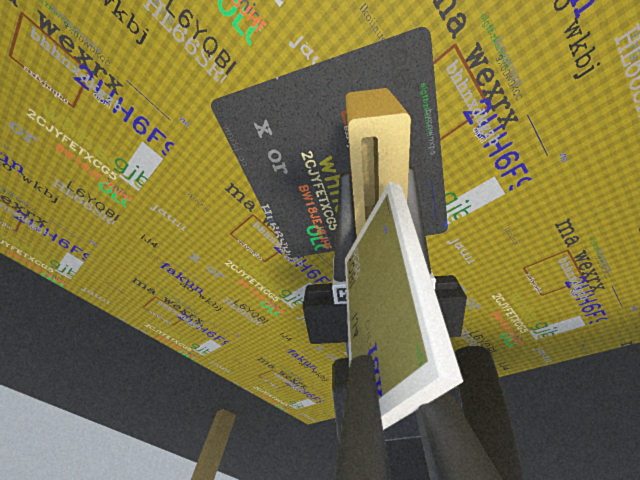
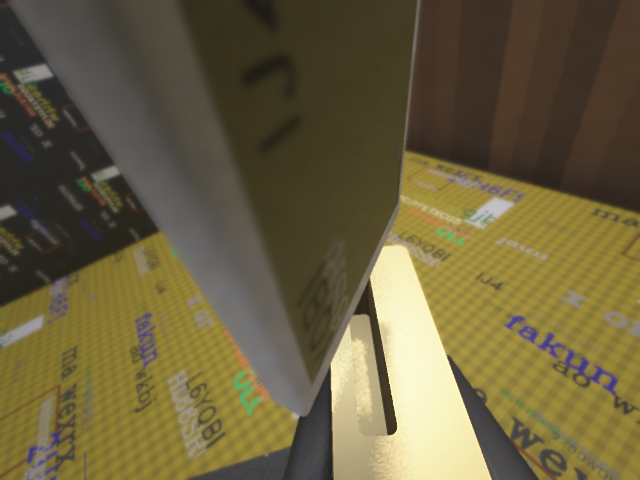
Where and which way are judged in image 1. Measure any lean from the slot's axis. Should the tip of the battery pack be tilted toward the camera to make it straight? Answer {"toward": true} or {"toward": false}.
{"toward": false}

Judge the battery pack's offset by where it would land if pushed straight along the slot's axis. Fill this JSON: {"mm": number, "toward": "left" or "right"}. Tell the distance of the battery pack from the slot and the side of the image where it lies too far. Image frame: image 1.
{"mm": 4.1, "toward": "left"}

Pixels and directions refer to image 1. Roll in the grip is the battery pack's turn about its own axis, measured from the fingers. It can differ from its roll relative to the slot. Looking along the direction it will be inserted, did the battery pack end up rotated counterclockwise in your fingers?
No

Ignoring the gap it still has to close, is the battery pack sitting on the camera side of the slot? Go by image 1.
No

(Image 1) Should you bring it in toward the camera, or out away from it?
In toward the camera

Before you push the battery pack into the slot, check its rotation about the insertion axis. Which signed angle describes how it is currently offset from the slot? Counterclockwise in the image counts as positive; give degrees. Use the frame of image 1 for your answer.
-26°

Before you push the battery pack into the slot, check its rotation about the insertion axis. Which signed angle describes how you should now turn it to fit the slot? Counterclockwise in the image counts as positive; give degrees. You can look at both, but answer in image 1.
+26°
